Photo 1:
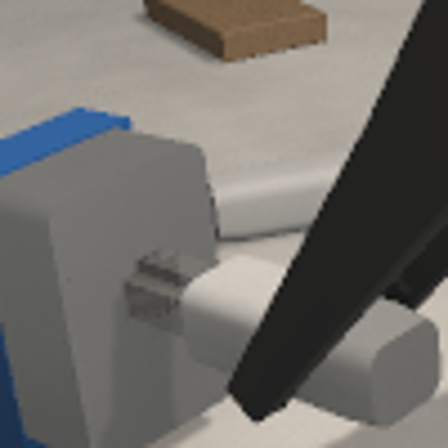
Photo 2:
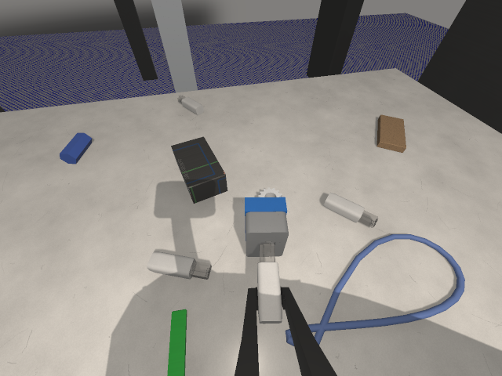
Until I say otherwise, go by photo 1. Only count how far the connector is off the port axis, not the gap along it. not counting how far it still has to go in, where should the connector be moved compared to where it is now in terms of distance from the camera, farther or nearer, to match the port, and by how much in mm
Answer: farther, 1.9 mm
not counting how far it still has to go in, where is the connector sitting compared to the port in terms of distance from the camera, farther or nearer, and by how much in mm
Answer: nearer, 1.9 mm
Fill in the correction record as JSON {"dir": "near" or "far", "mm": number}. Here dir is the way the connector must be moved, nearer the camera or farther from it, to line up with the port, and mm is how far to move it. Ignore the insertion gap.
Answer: {"dir": "far", "mm": 1.9}
